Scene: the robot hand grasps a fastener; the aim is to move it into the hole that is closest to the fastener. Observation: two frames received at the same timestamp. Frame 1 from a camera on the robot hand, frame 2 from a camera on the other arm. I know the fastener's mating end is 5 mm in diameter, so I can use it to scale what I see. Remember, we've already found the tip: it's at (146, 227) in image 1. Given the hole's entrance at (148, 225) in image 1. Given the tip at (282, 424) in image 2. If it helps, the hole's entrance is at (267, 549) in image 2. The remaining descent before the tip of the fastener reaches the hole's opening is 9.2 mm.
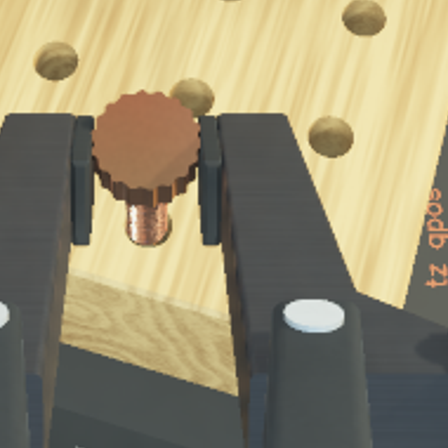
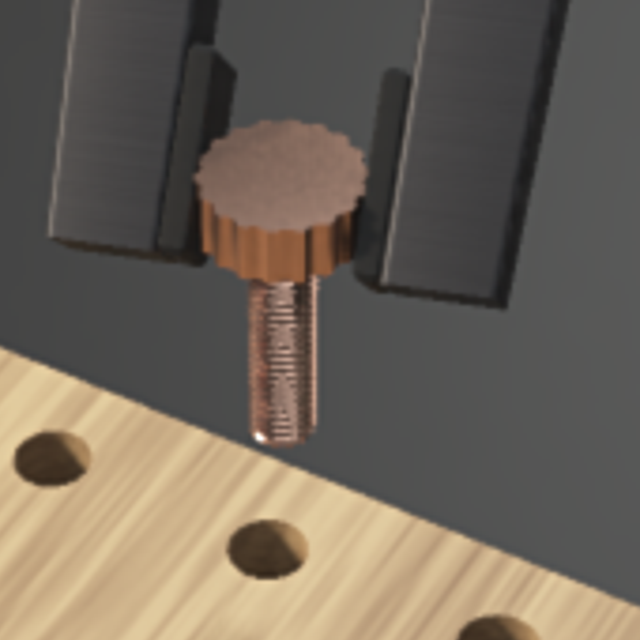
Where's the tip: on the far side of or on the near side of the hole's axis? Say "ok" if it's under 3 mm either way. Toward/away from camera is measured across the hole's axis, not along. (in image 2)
Far side
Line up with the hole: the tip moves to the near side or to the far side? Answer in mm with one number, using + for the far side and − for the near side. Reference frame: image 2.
-4.0
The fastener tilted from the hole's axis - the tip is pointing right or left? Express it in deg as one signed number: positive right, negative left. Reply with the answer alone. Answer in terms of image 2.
-0.2
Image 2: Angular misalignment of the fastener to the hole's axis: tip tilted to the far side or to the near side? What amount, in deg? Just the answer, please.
0.3° to the near side
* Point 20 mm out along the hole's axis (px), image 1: (148, 157)
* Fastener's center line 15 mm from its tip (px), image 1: (146, 175)
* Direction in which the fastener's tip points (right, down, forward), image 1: [0.00, 0.50, 0.86]
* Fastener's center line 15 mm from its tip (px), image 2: (282, 274)
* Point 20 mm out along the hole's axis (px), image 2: (265, 357)
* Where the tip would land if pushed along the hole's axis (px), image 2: (282, 510)
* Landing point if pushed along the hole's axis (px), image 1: (146, 256)
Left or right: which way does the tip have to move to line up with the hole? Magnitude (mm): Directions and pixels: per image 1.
0.2 mm right
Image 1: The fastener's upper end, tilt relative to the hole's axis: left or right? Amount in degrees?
0.2° left
